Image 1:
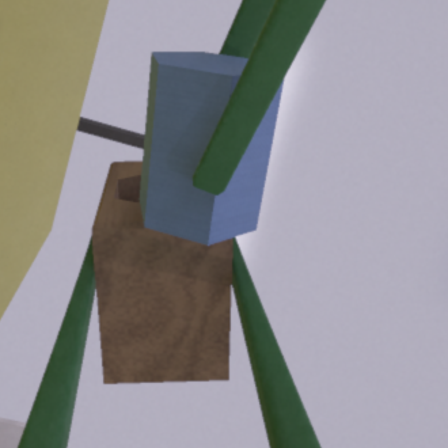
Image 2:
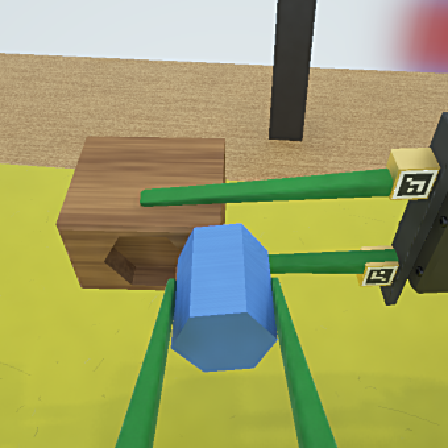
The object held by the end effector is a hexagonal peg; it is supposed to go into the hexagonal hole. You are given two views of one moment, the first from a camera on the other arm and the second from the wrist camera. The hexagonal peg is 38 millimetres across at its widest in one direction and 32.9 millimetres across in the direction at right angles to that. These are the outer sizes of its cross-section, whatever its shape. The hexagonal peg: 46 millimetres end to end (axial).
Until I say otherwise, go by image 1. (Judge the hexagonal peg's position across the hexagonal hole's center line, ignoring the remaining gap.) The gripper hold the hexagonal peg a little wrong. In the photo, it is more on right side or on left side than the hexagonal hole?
Right side
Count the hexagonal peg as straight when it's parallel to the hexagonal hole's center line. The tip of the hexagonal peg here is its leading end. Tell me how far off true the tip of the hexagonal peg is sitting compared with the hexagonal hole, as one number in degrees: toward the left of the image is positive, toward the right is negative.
6.6°
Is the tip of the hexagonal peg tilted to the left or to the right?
The tip is tilted to the left.
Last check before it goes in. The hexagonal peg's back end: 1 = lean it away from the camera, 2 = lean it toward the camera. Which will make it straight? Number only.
1
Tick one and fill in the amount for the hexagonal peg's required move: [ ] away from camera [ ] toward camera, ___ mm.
Away from camera, 33 mm
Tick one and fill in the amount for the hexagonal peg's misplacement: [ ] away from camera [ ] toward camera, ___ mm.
Toward camera, 33 mm
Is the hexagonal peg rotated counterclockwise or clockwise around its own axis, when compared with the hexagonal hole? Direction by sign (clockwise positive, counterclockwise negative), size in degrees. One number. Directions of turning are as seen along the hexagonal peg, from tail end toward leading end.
-6.2
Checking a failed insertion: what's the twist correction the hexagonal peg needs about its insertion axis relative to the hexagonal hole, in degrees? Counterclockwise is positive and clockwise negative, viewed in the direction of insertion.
-6.2°
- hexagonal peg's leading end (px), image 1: (195, 214)
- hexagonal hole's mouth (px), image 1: (162, 187)
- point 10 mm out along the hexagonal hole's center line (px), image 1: (161, 161)
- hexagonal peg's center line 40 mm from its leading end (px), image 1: (212, 82)
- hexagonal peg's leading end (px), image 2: (222, 255)
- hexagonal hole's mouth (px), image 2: (148, 262)
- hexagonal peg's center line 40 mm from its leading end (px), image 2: (223, 331)
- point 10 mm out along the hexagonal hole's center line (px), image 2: (144, 280)
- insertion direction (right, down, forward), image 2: [0.03, -0.77, 0.64]
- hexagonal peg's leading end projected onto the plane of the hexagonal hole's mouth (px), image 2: (222, 249)
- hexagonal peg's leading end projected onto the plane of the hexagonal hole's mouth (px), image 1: (195, 223)
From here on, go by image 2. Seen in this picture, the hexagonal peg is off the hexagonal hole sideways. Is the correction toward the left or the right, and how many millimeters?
Toward the left, 31 mm
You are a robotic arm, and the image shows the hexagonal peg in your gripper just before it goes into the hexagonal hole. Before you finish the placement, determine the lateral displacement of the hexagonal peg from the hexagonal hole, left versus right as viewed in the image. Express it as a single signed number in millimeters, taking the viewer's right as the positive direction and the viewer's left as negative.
+31 mm
